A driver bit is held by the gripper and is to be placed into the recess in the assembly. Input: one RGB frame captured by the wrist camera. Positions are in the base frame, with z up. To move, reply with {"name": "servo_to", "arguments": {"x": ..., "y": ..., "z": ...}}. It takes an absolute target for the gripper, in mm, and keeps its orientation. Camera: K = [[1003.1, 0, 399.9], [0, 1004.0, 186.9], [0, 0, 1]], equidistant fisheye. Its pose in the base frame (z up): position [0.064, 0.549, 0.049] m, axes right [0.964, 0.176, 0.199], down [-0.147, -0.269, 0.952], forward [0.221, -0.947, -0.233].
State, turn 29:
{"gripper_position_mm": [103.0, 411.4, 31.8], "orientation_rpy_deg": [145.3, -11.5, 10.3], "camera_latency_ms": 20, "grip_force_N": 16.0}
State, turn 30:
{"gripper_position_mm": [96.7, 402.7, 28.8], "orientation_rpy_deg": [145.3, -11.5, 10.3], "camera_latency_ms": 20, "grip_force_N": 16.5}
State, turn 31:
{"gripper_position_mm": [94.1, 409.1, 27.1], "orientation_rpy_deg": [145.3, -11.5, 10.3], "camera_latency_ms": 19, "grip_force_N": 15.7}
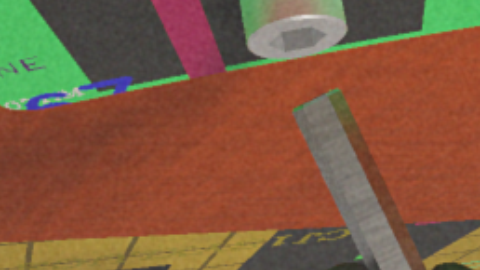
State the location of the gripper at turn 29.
[103.0, 411.4, 31.8]
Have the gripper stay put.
{"name": "servo_to", "arguments": {"x": 94.1, "y": 409.1, "z": 27.1}}
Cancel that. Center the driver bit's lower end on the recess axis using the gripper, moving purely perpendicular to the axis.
{"name": "servo_to", "arguments": {"x": 92.9, "y": 410.7, "z": 27.1}}
